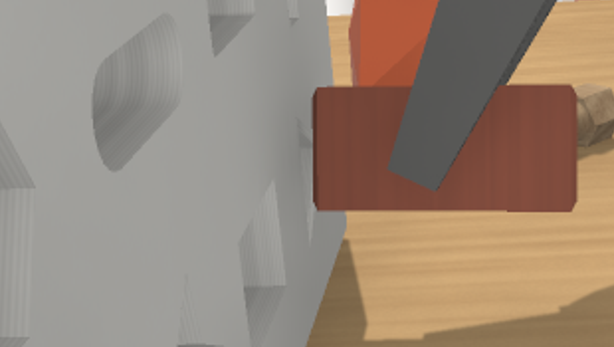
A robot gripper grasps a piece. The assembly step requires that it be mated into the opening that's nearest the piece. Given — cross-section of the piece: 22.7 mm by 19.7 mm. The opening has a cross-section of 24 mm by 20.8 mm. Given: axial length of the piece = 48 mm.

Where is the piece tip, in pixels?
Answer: (318, 148)
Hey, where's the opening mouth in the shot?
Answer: (310, 169)
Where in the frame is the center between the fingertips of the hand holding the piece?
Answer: (417, 178)
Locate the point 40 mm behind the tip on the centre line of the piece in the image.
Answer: (531, 147)
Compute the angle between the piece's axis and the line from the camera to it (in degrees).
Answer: 79°
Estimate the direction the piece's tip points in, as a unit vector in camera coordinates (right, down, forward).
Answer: [-0.99, 0.00, 0.12]
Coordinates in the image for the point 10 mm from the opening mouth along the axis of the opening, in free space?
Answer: (359, 167)
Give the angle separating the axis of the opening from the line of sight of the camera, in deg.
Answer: 79°
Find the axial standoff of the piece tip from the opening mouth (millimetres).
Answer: 4.1 mm
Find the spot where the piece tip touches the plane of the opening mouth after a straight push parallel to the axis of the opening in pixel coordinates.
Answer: (297, 149)
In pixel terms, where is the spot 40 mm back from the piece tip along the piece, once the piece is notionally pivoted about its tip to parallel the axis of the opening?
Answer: (531, 140)
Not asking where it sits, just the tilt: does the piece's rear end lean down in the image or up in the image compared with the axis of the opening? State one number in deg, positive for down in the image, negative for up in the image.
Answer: 2
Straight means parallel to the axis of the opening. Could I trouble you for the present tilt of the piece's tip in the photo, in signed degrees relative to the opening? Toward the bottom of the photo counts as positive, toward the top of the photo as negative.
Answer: -2°
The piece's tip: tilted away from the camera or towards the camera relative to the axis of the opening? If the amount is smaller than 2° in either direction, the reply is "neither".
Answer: neither
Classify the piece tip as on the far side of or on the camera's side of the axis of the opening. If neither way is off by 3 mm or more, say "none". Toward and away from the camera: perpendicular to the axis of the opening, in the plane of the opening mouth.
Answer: Camera's side
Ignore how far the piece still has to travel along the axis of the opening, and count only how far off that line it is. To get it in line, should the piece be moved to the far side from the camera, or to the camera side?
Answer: To the far side from the camera, 12.4 mm.
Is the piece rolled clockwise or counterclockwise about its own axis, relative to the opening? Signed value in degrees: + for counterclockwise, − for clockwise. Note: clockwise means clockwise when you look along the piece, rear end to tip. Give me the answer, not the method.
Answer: -19
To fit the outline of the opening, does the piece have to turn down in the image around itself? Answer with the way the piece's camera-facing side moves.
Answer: Yes
